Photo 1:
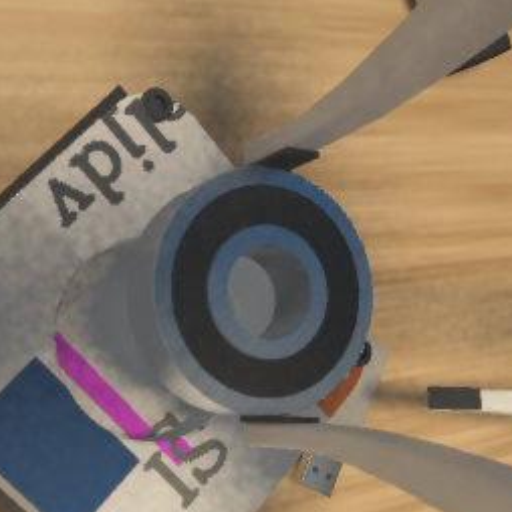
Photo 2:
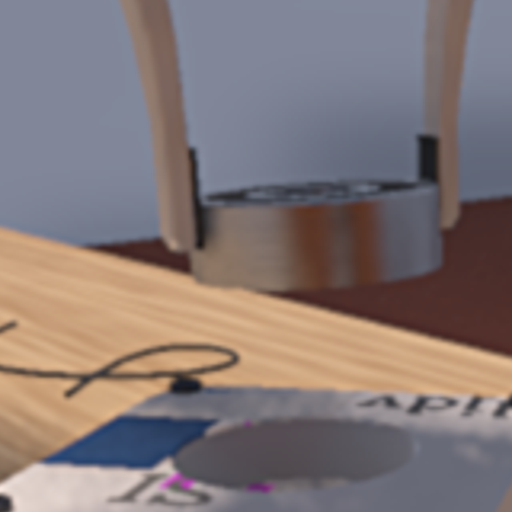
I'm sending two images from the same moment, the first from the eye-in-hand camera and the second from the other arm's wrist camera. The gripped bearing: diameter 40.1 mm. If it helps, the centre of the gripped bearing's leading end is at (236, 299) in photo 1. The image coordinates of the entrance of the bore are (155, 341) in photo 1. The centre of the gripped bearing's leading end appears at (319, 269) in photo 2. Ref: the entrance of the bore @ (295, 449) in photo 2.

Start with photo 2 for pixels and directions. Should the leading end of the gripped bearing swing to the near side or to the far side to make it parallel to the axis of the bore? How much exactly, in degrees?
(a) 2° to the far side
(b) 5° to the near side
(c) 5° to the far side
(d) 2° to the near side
a
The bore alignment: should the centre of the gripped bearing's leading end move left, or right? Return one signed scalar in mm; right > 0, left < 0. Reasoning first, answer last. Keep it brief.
Leading end at (319, 269), bore at (295, 449)
Gap along the axis ≈ 30.3 mm
Pushed straight in, it lands at (330, 448)
Its miss has a component of 35.1 px right
Scale that way ≈ 5.89 px/mm
Offset = 35.1 / 5.89 = 6.0 mm
=> -6.0
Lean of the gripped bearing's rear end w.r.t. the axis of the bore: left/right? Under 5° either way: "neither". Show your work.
Leading end at (319, 269)
10 mm back along its center line: (313, 205)
If it were straight, that would be at (315, 206)
The difference has a component of 2.1 px left
At about 6.33 px/mm, that's 2.1 / 6.33 = 0.3 mm
Its rear end leans asin(0.3 / 10) = 2° that way, so its leading end points right
=> neither
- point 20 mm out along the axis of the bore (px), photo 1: (197, 334)
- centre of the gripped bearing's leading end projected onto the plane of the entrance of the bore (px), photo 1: (166, 314)
